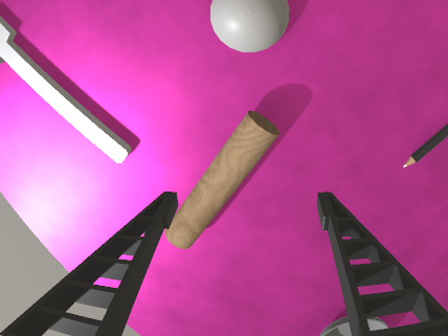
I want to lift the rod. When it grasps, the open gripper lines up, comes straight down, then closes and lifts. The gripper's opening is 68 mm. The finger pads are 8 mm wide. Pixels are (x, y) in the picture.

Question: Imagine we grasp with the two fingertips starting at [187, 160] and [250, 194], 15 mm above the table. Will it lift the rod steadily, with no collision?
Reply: Yes
